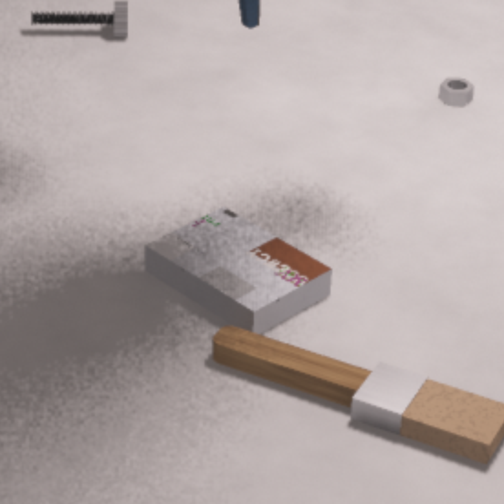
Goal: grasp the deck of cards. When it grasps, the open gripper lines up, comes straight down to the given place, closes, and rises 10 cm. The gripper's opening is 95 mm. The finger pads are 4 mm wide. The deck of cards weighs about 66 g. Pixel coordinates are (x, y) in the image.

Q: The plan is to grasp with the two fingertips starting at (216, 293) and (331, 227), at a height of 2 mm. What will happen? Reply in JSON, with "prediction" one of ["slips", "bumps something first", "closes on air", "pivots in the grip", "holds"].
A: {"prediction": "bumps something first"}
